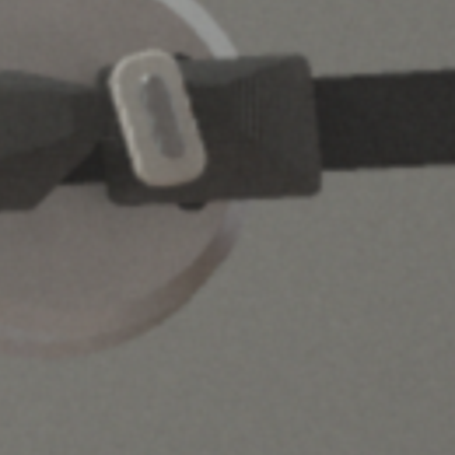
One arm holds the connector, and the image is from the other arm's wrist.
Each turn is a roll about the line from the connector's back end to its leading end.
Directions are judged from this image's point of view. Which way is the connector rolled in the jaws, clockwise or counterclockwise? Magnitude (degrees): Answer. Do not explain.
11.2 deg counterclockwise
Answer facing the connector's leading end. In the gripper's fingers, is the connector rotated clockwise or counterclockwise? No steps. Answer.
counterclockwise
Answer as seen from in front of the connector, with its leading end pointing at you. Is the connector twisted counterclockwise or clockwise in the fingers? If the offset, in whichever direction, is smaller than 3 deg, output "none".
counterclockwise
